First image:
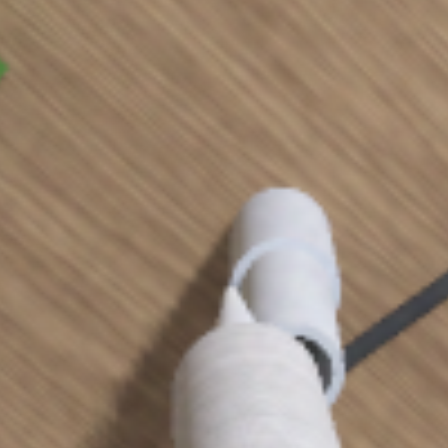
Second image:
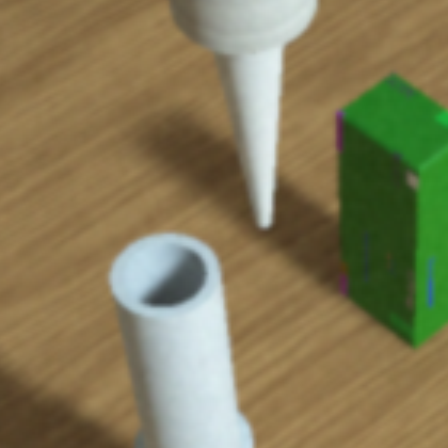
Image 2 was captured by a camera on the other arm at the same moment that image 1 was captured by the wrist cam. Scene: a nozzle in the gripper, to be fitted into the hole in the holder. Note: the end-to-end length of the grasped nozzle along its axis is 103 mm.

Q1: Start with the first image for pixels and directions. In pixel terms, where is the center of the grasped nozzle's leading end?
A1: [230, 293]

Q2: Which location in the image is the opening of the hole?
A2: [292, 373]

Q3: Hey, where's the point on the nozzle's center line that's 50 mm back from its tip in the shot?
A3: [249, 412]

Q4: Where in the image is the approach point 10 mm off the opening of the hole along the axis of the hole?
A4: [294, 395]

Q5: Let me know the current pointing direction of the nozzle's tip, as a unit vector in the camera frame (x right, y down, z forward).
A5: [-0.04, -0.42, 0.90]

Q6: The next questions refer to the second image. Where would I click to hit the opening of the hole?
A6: [165, 275]

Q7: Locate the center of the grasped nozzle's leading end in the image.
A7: [263, 221]

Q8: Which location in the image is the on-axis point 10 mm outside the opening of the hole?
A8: [157, 228]

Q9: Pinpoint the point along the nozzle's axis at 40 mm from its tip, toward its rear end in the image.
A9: [245, 18]

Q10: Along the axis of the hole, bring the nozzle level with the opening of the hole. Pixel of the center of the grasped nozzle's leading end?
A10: [264, 231]

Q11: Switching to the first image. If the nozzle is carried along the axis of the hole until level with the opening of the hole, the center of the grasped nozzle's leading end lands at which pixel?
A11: [230, 289]

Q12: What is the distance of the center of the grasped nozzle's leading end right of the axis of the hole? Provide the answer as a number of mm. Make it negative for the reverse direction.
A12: -9.4

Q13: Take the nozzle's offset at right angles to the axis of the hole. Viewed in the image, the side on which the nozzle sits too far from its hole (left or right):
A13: Left

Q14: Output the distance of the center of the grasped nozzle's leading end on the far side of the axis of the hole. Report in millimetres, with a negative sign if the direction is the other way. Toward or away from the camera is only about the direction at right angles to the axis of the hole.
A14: -14.7

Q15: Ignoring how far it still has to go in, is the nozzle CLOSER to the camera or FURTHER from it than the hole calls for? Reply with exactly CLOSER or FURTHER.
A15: CLOSER

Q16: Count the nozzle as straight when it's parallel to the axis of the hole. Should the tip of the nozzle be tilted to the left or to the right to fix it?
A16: The tip should be tilted to the right.

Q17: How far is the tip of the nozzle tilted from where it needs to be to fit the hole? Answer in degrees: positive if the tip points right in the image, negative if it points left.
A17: -3°

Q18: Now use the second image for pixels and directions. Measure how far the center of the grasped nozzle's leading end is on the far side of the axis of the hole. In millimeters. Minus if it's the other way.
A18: 6.6

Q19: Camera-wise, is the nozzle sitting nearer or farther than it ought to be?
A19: farther
